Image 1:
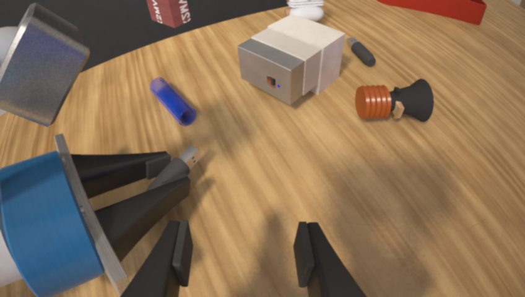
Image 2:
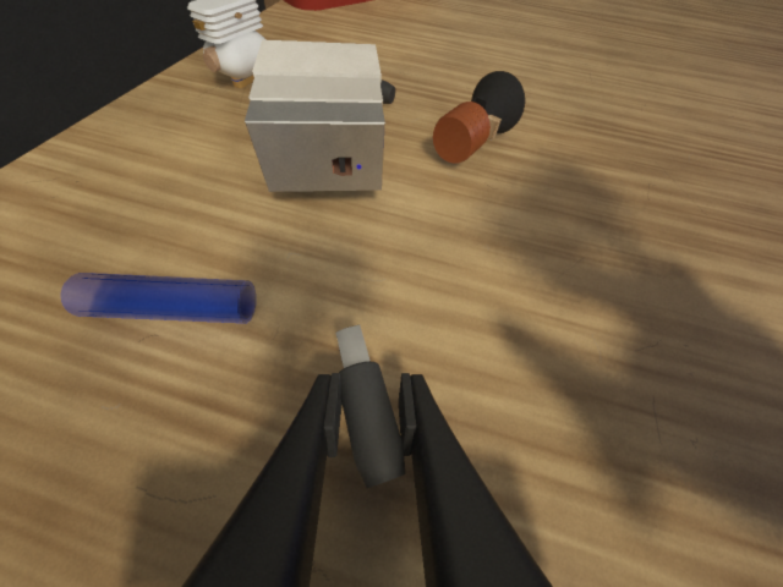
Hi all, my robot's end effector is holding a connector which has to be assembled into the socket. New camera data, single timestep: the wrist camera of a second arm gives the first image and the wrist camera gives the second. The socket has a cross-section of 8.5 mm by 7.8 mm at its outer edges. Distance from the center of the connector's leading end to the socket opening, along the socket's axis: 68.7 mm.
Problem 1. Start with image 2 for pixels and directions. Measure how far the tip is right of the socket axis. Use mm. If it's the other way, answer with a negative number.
0.3

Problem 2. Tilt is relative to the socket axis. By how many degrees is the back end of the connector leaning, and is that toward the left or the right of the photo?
11°, toward the right.

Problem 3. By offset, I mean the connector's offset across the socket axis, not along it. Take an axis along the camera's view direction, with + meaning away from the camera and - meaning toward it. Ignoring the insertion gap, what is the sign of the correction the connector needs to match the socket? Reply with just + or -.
-

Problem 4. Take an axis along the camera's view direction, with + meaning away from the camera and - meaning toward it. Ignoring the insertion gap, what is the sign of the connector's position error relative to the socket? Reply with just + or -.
+
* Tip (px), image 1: (195, 150)
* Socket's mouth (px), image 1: (271, 82)
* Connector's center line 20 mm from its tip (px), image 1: (173, 174)
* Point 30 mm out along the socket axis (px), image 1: (239, 105)
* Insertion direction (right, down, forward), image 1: [0.68, -0.60, 0.43]
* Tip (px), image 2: (348, 332)
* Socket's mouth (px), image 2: (342, 166)
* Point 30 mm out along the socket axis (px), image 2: (343, 220)
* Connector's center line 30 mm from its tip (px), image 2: (375, 437)
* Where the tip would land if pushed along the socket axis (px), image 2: (343, 185)
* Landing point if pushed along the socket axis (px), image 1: (271, 91)

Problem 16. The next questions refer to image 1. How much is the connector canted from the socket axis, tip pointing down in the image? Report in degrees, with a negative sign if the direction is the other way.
-8

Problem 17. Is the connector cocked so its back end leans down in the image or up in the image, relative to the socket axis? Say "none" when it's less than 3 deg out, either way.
Down
